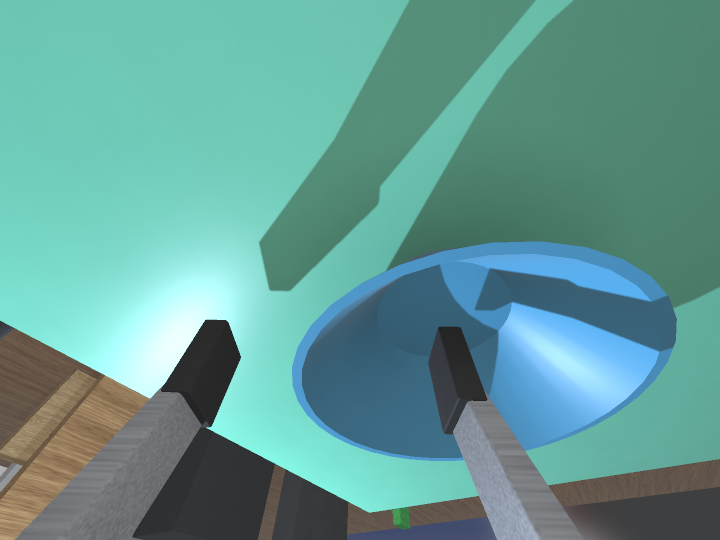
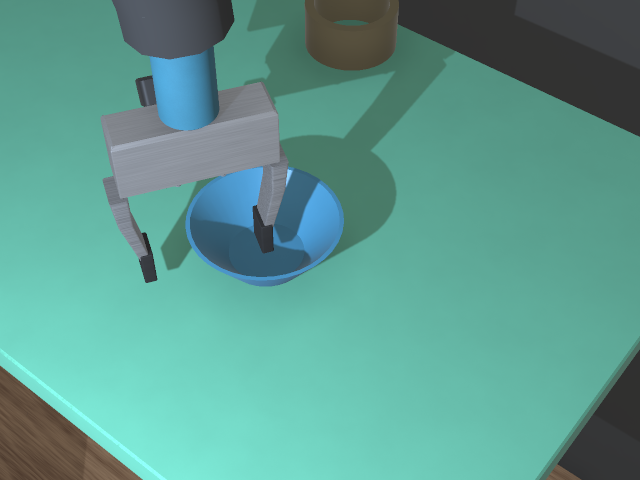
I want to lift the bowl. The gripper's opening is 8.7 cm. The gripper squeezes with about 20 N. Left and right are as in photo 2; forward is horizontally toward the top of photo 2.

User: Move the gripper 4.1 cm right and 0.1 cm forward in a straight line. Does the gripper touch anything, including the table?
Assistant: Yes.
